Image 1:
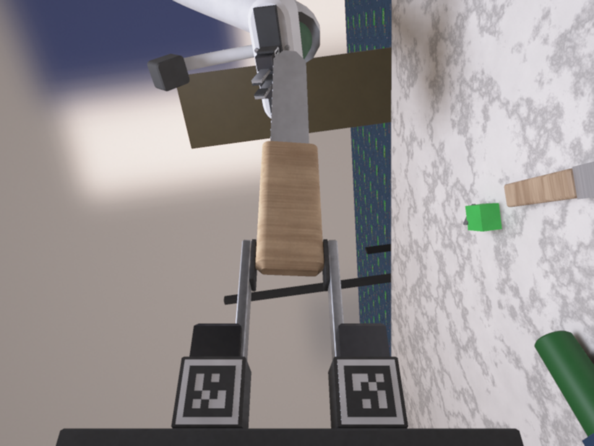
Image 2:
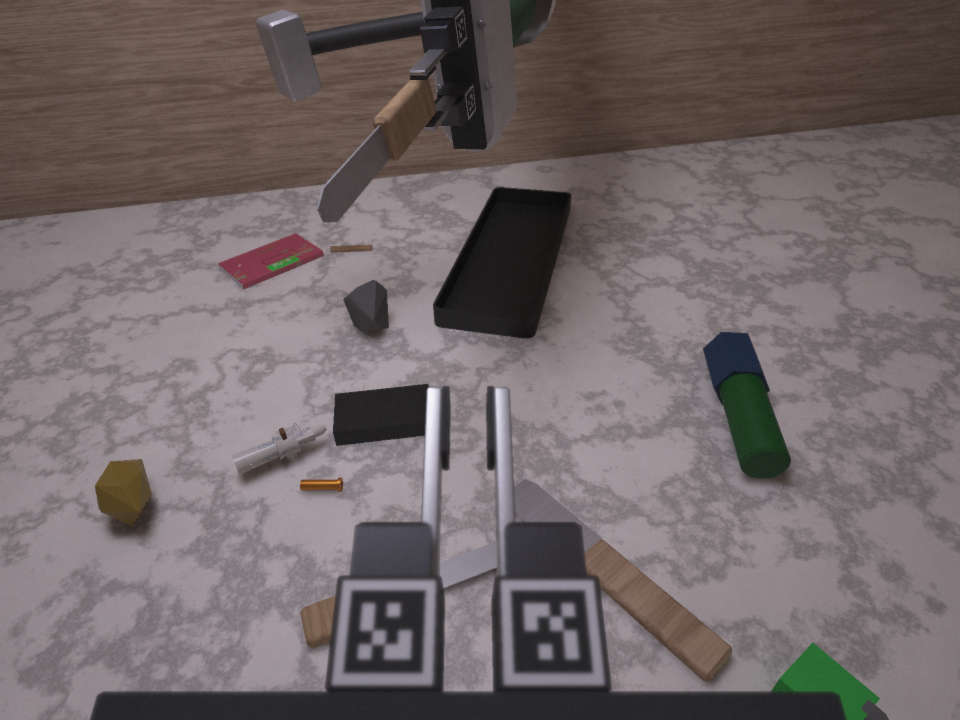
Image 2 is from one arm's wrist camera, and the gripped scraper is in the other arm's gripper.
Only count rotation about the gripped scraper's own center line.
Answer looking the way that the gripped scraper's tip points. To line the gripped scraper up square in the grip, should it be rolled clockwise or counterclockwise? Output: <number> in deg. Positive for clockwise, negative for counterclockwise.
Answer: -5
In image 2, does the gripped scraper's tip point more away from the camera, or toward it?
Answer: toward
